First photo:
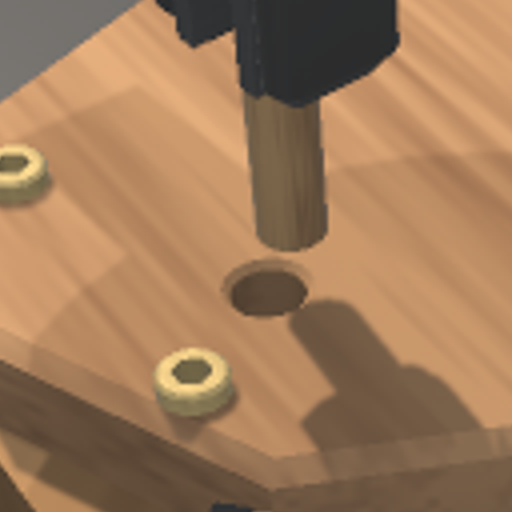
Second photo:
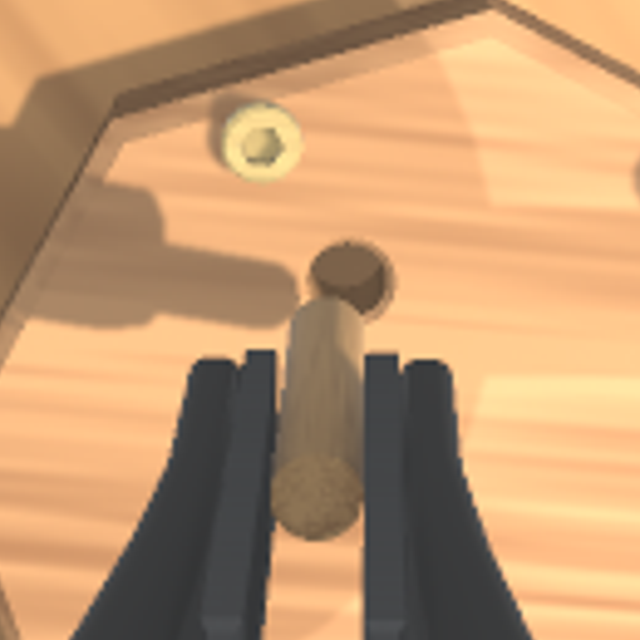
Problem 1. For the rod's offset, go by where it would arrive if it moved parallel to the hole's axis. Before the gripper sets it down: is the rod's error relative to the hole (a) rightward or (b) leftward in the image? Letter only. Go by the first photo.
a
